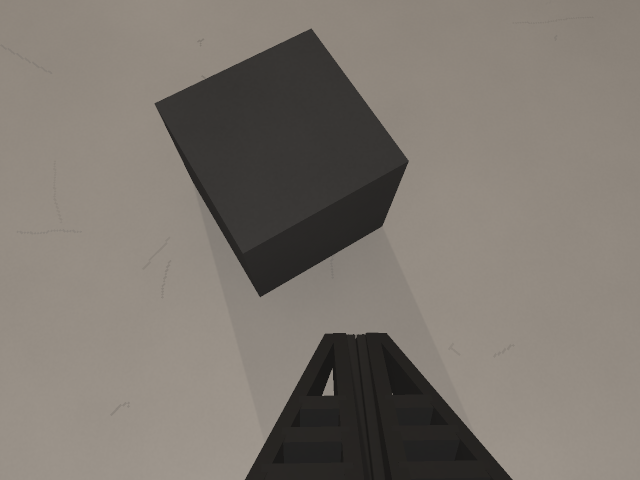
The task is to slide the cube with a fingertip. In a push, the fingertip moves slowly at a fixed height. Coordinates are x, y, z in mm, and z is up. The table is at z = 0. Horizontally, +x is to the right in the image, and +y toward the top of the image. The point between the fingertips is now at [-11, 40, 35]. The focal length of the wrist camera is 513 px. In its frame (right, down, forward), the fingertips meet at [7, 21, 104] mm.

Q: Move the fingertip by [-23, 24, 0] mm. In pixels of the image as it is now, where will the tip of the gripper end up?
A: [248, 231]

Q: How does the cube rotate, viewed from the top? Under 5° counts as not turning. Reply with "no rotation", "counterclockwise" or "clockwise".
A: clockwise

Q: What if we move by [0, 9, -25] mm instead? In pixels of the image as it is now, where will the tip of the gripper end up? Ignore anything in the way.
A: [345, 319]

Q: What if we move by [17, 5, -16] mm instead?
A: [421, 330]
